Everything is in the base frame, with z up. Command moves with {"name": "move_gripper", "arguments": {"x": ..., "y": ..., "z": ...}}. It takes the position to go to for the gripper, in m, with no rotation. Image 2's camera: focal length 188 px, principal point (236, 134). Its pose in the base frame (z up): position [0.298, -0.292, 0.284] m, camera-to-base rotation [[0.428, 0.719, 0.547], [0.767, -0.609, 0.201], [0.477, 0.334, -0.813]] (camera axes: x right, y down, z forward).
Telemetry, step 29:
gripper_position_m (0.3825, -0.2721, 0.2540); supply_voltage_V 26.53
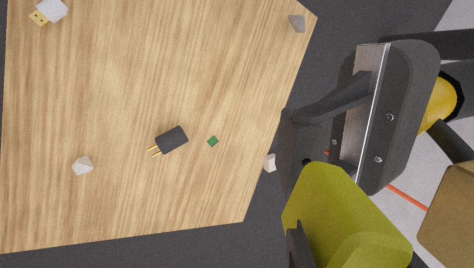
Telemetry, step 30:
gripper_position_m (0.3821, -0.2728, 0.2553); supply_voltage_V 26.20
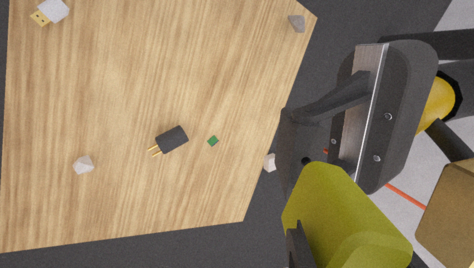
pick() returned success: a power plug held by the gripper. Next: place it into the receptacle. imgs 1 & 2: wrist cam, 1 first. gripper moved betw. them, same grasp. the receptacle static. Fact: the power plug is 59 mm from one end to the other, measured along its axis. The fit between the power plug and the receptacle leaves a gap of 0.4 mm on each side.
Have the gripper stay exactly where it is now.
{"name": "move_gripper", "arguments": {"x": 0.3821, "y": -0.2728, "z": 0.2553}}
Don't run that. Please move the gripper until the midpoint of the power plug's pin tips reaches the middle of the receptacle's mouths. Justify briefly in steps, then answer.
Now at (0.3821, -0.2728, 0.2553)
Move by (0.0015, 0.0026, -0.0014)
x: 0.3821 + 0.0015 = 0.3836
y: -0.2728 + 0.0026 = -0.2702
z: 0.2553 - 0.0014 = 0.2539
Final answer: {"name": "move_gripper", "arguments": {"x": 0.3836, "y": -0.2702, "z": 0.2539}}
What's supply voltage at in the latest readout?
26.20 V
